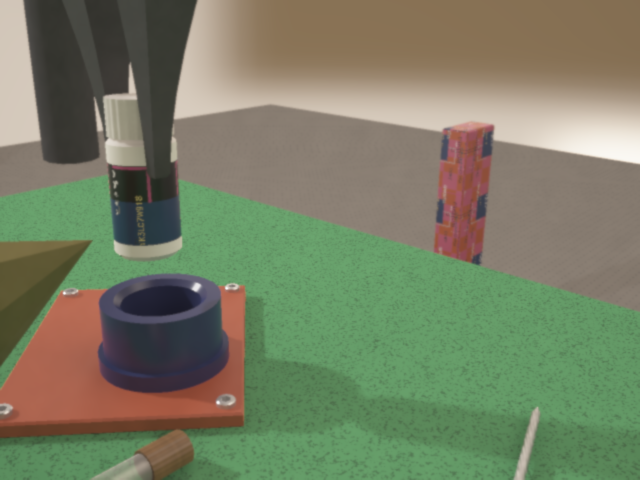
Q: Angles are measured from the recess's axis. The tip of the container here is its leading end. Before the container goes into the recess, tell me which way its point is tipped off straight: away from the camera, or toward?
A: Toward
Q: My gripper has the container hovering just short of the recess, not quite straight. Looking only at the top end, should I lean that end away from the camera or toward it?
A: Toward the camera.
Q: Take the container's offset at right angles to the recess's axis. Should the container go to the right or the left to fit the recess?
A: It should go to the right.
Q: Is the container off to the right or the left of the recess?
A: It's off to the left.
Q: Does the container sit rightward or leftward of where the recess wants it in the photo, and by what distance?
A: Leftward, 3 mm
